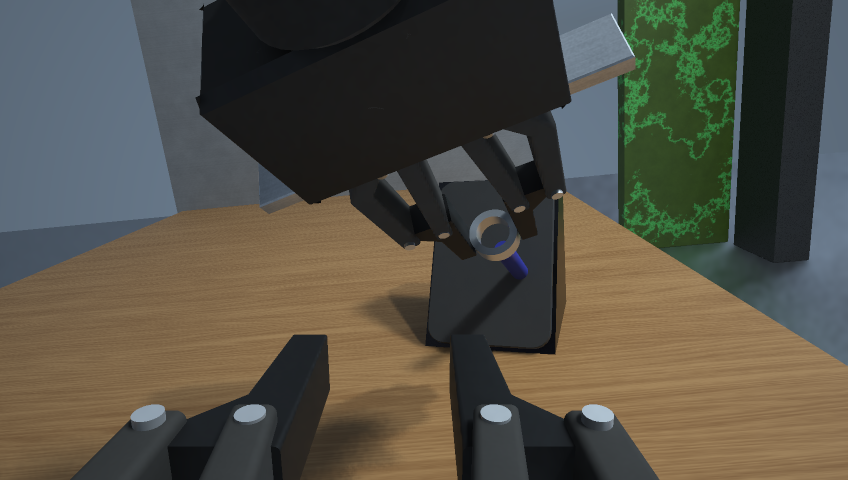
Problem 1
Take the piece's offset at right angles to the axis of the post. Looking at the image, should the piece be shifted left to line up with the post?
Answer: Yes
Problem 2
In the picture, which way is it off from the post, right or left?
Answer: right
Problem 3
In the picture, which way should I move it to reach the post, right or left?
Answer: left
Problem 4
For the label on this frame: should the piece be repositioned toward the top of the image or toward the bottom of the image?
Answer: Top
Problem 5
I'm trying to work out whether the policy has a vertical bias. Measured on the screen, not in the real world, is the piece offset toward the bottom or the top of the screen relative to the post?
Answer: Bottom
